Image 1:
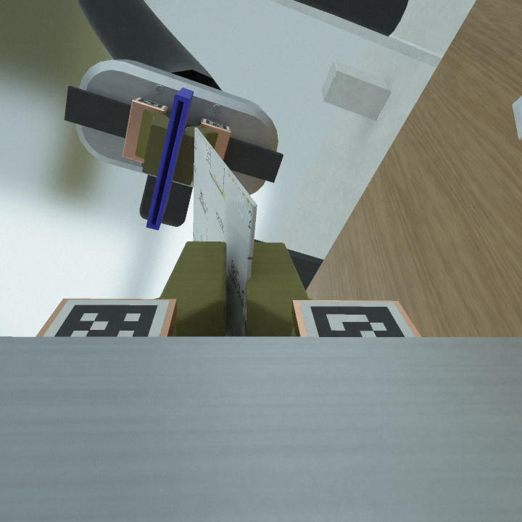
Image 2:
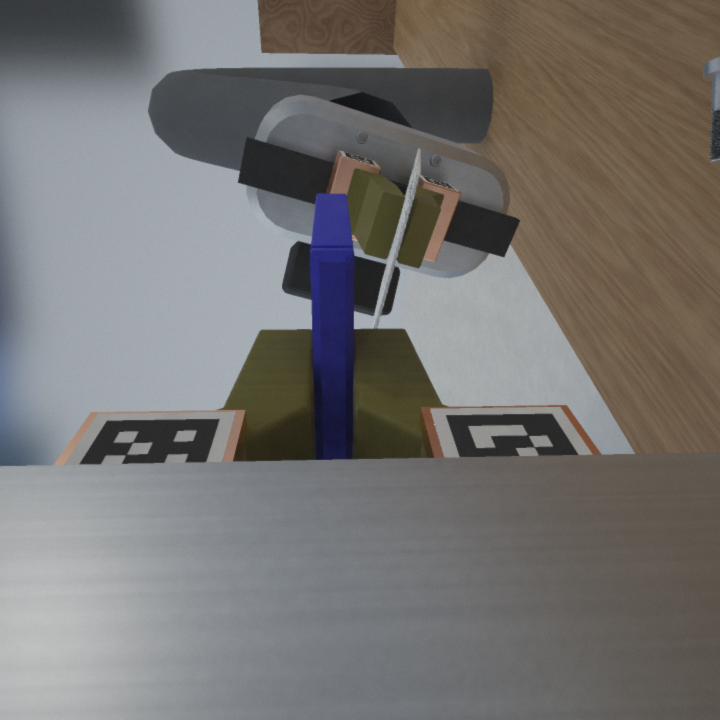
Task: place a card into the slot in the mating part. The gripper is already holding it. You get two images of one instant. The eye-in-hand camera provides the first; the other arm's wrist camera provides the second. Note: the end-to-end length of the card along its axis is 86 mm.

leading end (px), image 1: (194, 199)
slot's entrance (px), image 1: (166, 167)
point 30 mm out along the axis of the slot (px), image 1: (157, 188)
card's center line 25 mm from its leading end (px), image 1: (203, 223)
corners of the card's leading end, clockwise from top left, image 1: (194, 131), (197, 131), (194, 258), (192, 258)
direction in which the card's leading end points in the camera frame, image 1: [-0.26, -0.45, 0.86]
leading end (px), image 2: (388, 283)
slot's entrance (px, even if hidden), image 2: (333, 331)
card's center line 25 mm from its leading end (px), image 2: (392, 258)
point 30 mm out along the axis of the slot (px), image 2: (332, 284)
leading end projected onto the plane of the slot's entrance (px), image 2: (397, 318)
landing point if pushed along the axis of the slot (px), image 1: (196, 183)
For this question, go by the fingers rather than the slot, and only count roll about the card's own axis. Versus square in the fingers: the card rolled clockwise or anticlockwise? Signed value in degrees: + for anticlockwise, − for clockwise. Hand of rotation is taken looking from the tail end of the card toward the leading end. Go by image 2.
-3.0
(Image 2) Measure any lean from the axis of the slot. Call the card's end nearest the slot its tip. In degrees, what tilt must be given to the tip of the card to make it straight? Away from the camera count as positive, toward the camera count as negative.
+4.2°
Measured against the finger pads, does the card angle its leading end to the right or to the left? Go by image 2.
left
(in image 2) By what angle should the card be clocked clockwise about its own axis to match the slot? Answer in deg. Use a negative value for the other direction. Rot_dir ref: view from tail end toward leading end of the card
+13.0
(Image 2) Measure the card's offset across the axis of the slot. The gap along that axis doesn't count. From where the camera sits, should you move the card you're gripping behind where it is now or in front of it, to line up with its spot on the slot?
Behind
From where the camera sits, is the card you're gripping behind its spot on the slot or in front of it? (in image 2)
In front
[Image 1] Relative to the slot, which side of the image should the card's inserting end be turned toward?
Right
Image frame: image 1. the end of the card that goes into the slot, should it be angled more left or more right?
right
